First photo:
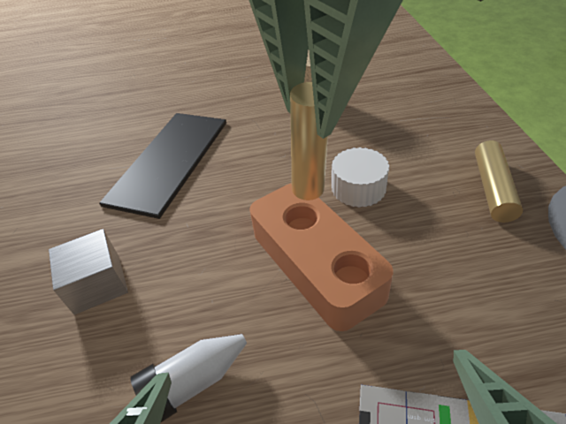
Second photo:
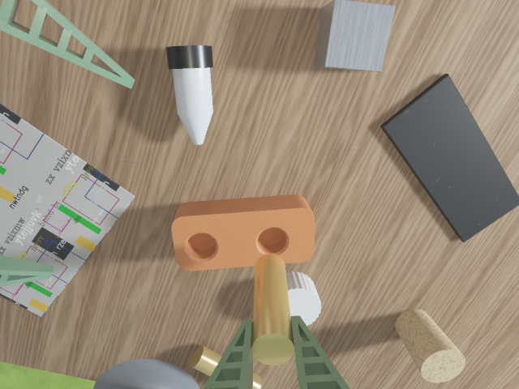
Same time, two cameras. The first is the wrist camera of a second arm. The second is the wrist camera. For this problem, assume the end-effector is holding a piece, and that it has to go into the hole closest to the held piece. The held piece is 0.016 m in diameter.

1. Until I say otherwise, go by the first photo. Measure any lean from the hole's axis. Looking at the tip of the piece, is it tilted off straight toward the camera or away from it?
Away
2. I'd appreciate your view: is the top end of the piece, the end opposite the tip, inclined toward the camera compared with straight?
Yes
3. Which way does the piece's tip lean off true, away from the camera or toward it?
Away
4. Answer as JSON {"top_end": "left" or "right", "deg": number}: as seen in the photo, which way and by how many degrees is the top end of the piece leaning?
{"top_end": "right", "deg": 3}
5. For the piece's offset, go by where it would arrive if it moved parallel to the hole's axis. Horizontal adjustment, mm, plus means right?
-4 mm
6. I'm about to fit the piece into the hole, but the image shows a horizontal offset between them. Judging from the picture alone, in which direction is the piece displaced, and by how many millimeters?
Right, 4 mm.
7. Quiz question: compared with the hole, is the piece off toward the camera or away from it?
Toward it
